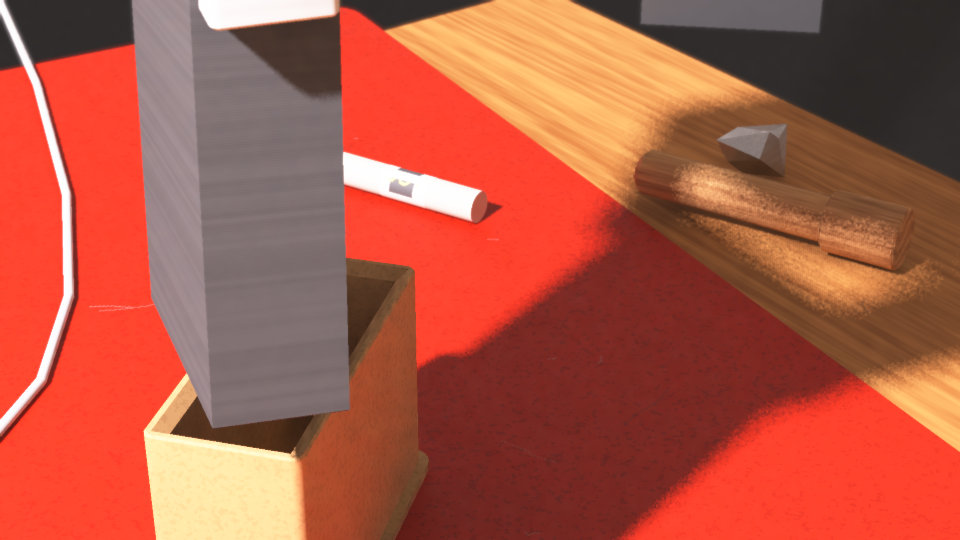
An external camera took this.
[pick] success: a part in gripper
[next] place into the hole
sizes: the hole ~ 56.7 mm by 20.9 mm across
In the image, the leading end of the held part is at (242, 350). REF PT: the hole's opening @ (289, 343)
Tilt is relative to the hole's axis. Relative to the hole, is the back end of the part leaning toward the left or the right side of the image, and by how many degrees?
Toward the right side, 2 degrees
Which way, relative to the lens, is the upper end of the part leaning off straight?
Away from the lens
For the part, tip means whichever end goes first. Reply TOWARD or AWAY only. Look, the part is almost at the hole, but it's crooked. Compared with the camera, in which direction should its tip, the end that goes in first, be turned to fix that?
AWAY
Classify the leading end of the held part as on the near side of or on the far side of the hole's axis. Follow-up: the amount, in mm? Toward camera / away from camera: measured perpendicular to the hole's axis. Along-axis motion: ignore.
20.5 mm to the near side
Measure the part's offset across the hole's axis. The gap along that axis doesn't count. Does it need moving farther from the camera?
Yes.
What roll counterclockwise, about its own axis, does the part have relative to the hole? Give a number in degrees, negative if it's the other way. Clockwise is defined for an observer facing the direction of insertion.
34
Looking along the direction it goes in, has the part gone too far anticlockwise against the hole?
Yes
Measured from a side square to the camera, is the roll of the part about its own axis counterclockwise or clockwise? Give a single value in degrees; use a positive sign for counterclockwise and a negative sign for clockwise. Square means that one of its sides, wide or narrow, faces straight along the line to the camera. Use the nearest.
11
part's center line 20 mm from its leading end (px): (237, 231)
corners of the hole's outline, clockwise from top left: (289, 258), (395, 272), (289, 445), (167, 426)
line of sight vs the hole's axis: 58 degrees
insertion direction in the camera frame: [0.00, 0.87, 0.50]
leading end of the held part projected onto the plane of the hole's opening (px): (247, 414)
